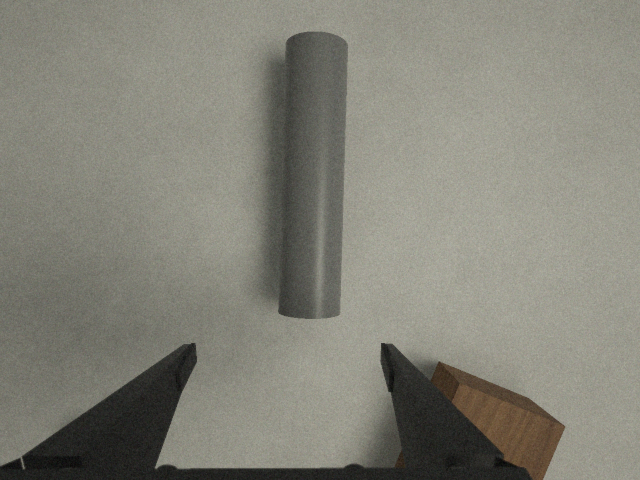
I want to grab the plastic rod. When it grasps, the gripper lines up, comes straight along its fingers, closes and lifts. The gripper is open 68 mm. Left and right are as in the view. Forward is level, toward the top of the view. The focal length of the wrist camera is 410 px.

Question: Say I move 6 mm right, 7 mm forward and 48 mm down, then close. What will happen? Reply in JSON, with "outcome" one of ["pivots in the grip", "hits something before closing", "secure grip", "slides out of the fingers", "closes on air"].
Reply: {"outcome": "secure grip"}

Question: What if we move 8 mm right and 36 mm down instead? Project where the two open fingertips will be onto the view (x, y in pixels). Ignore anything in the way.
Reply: (236, 329) and (385, 329)

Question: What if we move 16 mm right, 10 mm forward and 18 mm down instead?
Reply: (247, 315) and (411, 315)

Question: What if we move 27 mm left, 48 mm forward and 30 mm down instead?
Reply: (153, 224) and (308, 224)
